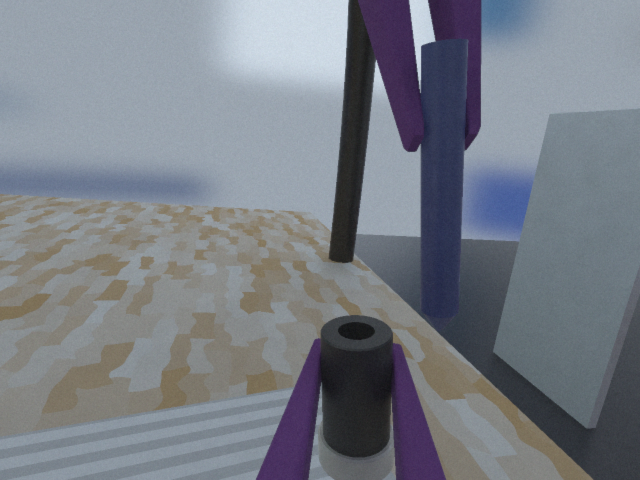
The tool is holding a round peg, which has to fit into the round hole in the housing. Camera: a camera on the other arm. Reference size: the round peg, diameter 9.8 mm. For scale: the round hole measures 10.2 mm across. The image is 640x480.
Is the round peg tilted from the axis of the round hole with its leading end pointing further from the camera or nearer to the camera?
Further
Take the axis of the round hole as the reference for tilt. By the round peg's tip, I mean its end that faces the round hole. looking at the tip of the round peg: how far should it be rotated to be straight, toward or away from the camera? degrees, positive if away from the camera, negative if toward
-3°
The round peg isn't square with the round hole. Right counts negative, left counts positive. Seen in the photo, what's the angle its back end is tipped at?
2°
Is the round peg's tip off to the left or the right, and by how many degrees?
The right, 2°
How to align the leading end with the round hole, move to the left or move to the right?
Left
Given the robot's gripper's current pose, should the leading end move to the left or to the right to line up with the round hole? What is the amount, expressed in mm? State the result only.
22.1 mm left
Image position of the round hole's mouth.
(356, 330)
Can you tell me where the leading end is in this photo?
(438, 328)
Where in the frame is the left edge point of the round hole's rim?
(338, 329)
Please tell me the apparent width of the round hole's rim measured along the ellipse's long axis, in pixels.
37
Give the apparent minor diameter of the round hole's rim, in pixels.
18
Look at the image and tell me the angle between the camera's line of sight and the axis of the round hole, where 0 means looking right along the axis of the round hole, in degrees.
62
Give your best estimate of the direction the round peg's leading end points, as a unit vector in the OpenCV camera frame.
[0.08, 0.95, 0.29]
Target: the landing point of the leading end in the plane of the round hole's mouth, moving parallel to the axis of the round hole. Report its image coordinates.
(438, 330)
